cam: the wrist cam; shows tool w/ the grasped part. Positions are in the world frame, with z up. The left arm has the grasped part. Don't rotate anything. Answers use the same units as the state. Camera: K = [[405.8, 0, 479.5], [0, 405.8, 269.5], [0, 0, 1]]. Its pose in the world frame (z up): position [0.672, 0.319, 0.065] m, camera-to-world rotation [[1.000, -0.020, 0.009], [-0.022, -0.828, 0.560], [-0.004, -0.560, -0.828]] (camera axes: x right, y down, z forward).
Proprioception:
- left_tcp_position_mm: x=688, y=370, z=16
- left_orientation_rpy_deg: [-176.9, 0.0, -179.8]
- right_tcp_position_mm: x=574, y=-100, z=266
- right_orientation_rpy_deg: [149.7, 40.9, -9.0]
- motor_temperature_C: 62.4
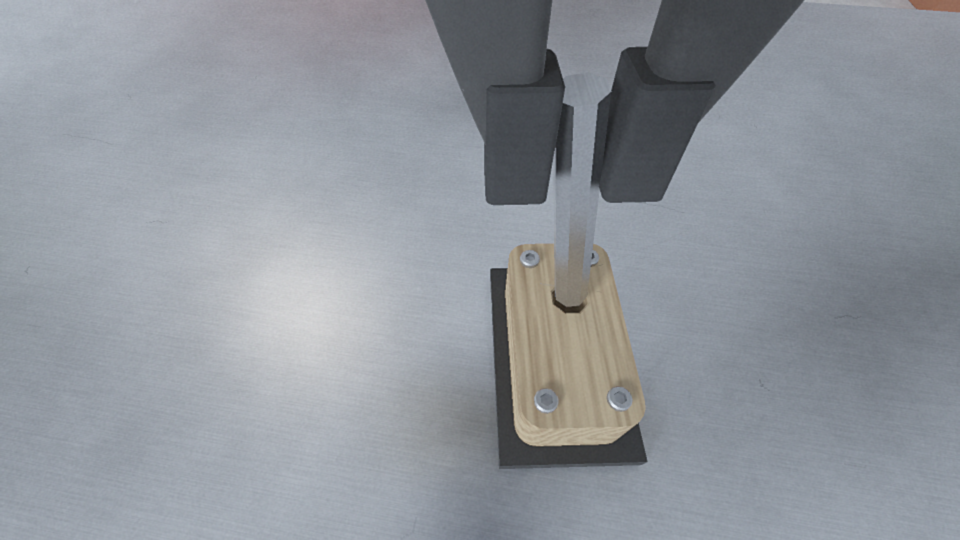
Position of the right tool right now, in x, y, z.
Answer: x=574, y=-100, z=266

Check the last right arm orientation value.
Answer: [149.7, 40.9, -9.0]
